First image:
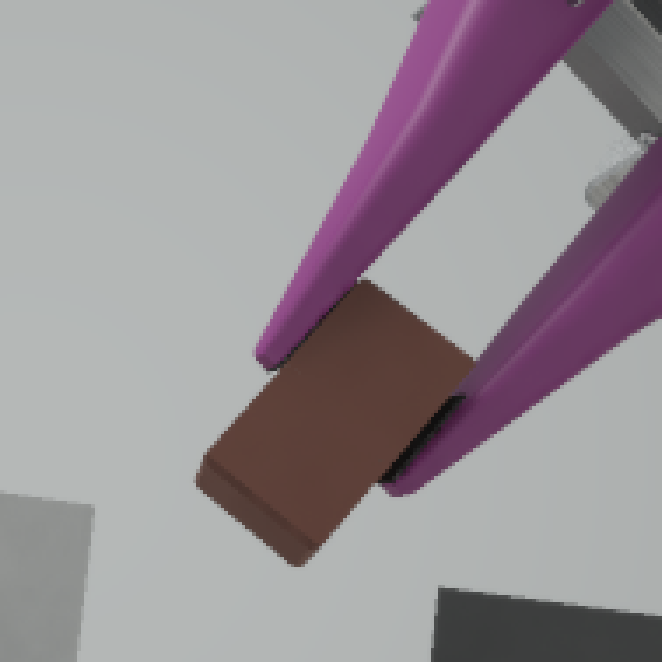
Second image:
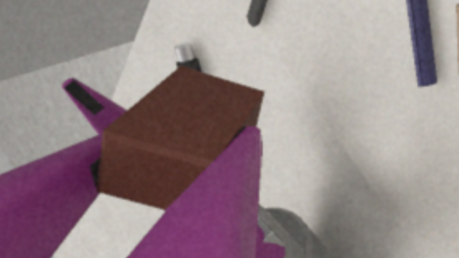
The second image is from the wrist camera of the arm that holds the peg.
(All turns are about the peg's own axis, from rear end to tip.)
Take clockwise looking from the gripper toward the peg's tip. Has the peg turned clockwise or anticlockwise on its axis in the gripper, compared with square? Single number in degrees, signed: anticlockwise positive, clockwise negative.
-18.6

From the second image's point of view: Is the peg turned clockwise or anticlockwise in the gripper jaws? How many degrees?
clockwise, 18.6°

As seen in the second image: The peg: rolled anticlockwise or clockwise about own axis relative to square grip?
clockwise
